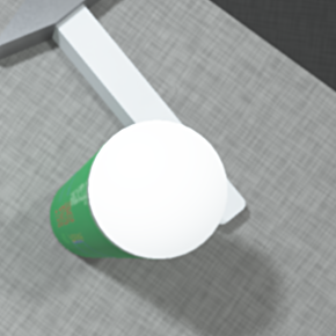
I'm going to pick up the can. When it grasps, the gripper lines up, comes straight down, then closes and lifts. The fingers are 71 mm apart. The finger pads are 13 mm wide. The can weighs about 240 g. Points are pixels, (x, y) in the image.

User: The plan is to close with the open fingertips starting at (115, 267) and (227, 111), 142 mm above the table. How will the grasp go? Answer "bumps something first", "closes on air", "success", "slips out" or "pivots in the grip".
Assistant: closes on air
